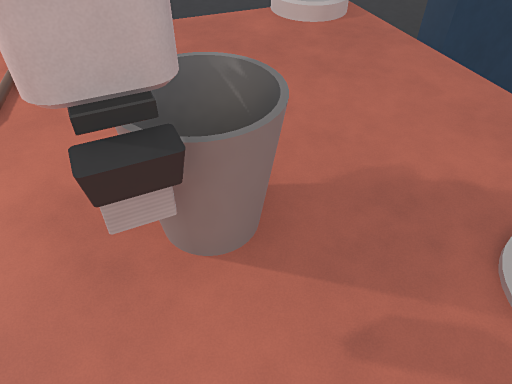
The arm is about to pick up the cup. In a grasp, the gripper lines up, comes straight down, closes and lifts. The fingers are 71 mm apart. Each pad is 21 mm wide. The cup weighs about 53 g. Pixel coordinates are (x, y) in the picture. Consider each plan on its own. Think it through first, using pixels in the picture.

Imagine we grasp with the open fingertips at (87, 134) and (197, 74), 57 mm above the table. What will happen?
Way in: clear.
The fingers overlap it by 20 mm from their tips.
They meet a corner or a slope.
That's too steep for friction to hold.
Answer: It slips out as the fingers close.

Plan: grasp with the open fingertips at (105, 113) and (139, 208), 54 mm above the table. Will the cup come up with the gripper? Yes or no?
Way in: clear.
The fingers overlap it by 22 mm from their tips.
They only catch its edge, so the first finger pushes it aside.
Answer: No
